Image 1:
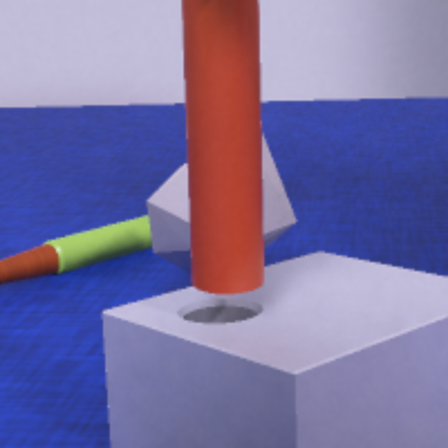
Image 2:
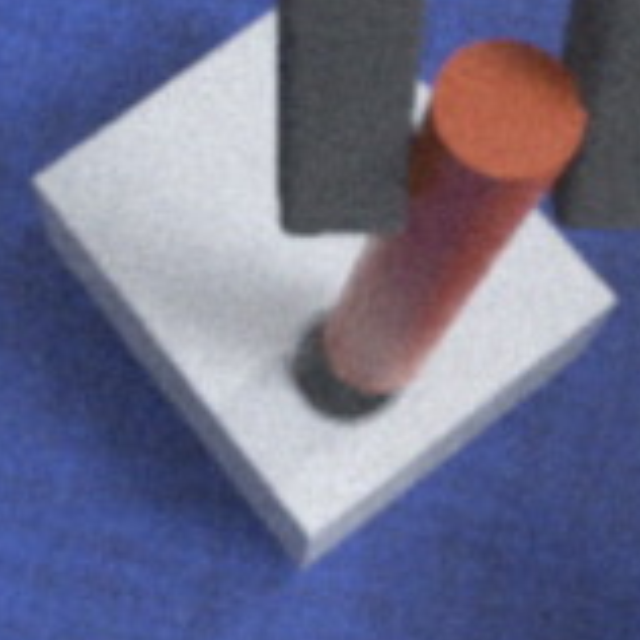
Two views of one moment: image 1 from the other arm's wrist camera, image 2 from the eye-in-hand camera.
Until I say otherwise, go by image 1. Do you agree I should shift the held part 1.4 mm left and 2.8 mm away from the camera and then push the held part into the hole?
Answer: No. Swing the held part's upper end 4.3 degrees away from the camera, pivoting on its lower end. Then make that move, and push it straight in.
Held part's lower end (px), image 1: (228, 281)
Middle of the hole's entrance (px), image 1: (220, 310)
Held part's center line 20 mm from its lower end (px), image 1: (224, 147)
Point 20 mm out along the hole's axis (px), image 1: (214, 178)
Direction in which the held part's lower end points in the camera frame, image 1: [0.02, 0.97, 0.26]
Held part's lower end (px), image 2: (376, 341)
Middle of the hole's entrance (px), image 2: (345, 365)
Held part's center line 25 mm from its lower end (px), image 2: (418, 267)
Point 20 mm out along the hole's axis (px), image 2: (357, 313)
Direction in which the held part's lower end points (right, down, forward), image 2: [-0.02, 0.39, 0.92]
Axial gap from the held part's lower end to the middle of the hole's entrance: 5.1 mm
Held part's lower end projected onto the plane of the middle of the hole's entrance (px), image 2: (373, 354)
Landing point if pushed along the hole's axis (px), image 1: (229, 315)
